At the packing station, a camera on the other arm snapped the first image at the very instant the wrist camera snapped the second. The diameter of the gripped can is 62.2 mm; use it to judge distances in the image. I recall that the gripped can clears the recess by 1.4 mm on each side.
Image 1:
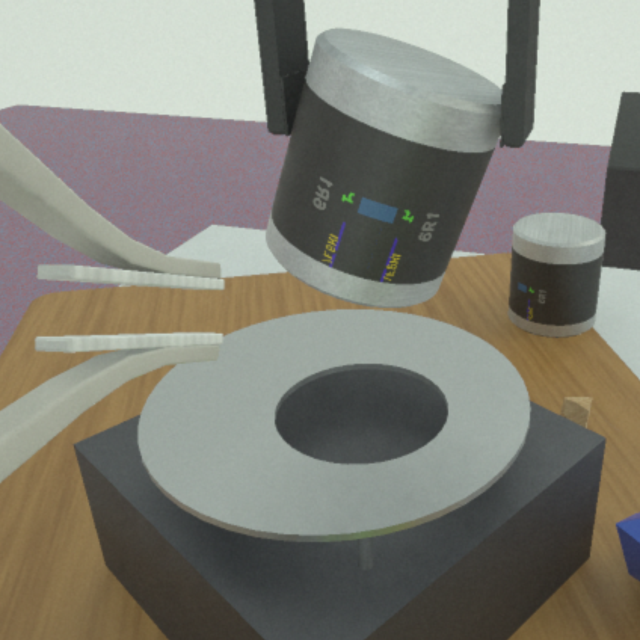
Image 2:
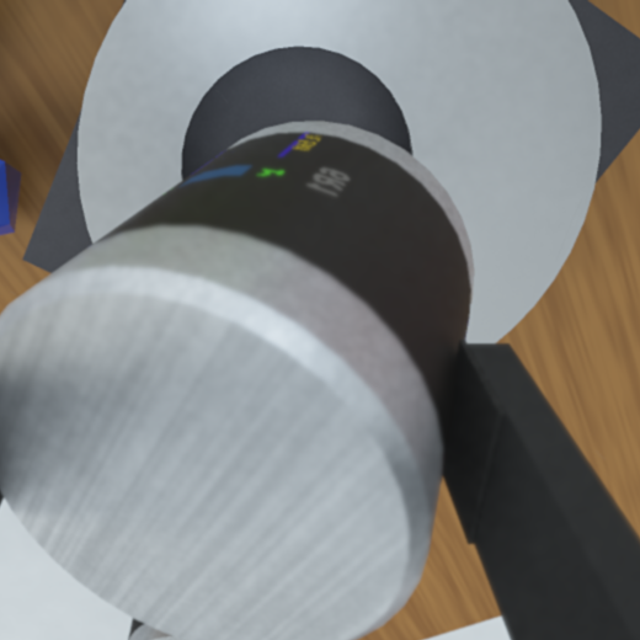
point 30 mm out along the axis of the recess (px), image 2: (301, 206)
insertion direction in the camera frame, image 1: [0.00, 0.89, 0.45]
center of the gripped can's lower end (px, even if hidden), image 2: (319, 272)
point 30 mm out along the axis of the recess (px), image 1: (359, 339)
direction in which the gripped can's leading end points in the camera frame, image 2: [0.33, -0.51, 0.79]
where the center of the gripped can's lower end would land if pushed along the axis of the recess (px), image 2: (305, 191)
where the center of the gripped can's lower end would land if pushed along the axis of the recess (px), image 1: (360, 399)
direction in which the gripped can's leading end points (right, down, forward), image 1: [-0.33, 0.82, 0.46]
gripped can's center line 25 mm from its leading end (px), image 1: (374, 196)
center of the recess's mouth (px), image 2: (296, 173)
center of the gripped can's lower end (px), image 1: (353, 260)
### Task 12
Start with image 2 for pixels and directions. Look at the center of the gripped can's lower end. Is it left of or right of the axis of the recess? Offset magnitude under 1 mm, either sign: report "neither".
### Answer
right
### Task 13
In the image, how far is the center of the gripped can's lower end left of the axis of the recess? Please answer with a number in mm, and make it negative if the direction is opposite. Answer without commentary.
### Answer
-2
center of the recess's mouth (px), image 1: (362, 408)
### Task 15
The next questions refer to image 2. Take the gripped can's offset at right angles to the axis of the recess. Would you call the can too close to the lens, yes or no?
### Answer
No
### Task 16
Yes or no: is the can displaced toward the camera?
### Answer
No
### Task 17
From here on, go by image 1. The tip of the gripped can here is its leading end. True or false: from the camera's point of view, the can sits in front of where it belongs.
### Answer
False
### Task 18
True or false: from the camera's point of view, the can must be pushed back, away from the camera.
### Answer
False
